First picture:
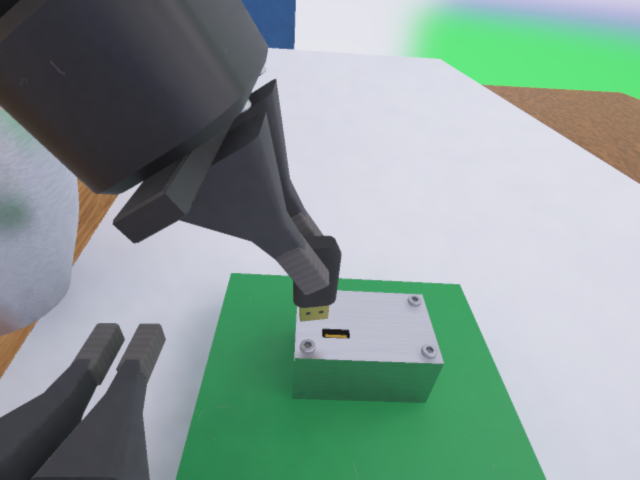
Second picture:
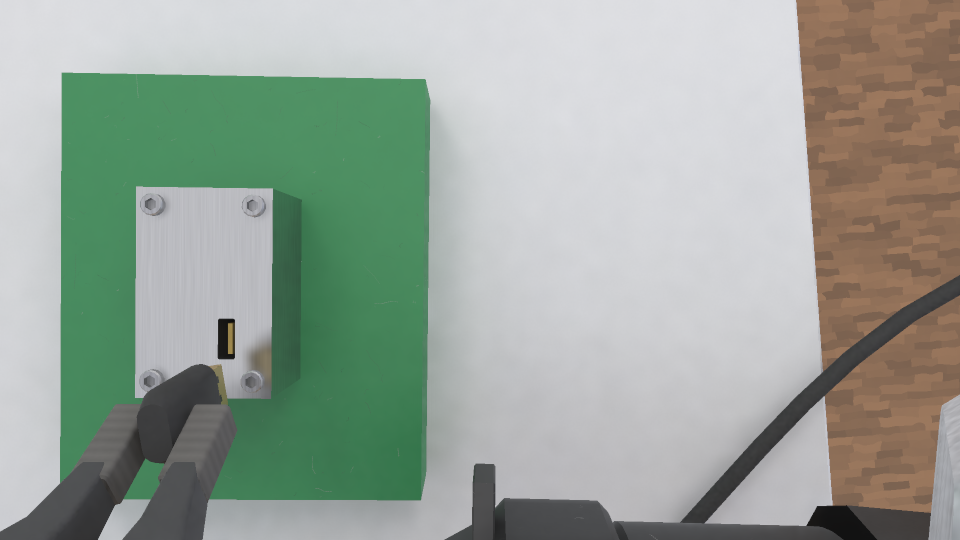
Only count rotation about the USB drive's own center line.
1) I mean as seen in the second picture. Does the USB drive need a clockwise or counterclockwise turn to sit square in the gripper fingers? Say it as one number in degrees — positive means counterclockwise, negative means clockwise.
-8.7

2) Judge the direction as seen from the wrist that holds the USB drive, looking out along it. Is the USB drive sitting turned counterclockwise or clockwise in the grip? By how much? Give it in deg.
counterclockwise, 8.7 deg

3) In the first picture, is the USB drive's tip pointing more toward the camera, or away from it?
away
